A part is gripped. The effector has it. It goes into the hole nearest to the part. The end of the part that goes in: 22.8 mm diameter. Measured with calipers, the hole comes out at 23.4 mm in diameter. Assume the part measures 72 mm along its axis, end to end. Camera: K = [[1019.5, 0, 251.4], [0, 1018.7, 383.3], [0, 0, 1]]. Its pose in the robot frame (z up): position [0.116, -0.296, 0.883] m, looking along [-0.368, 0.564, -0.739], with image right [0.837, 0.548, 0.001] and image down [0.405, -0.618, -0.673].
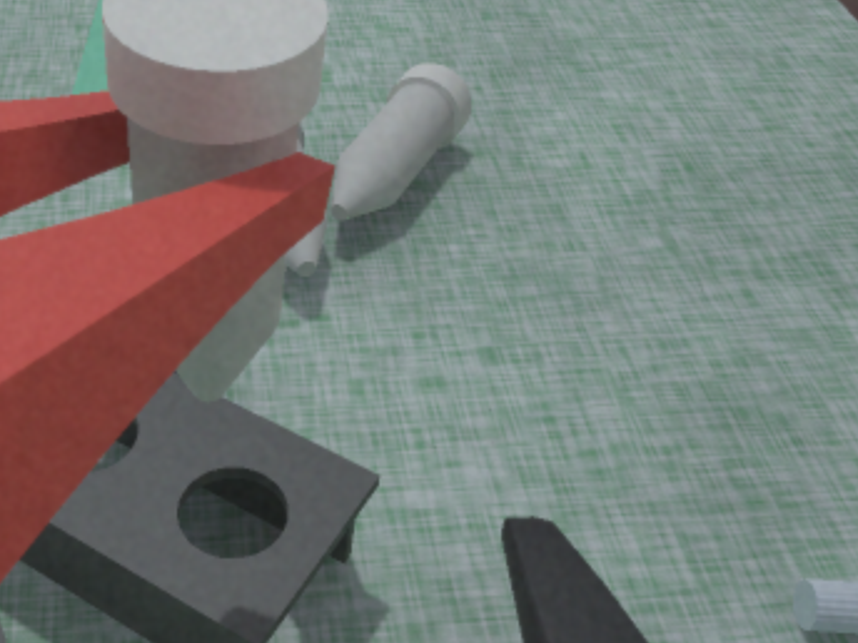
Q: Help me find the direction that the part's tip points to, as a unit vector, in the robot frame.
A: [-0.06, 0.00, -1.00]

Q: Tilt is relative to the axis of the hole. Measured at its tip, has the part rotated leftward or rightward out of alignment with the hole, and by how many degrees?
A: Leftward, 2°

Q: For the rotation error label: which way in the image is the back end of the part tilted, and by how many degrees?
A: Right, 2°

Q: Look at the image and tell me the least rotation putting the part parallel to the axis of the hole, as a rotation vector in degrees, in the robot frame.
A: [0, -3, 0]

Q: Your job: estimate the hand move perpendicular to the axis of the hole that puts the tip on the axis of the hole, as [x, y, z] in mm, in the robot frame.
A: [0.4, 6.1, 0.0]

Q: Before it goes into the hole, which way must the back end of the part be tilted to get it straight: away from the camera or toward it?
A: The back end must be tilted 2° away from the camera.

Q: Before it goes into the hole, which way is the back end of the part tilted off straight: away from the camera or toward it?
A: The back end is tilted 2° toward the camera.

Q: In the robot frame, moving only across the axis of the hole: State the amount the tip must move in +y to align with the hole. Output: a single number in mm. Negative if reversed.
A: 6.1

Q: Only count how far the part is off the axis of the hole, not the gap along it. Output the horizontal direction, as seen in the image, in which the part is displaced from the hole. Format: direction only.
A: left

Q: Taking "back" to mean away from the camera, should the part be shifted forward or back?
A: back
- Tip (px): (208, 389)
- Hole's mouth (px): (232, 511)
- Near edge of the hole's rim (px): (234, 558)
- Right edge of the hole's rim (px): (288, 509)
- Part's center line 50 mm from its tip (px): (212, 156)
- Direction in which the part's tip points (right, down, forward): [-0.04, 0.65, 0.76]
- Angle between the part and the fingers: 72 degrees
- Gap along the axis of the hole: 43.7 mm
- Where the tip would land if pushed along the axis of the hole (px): (214, 530)
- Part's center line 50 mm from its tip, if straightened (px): (197, 148)
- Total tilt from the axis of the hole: 3 degrees
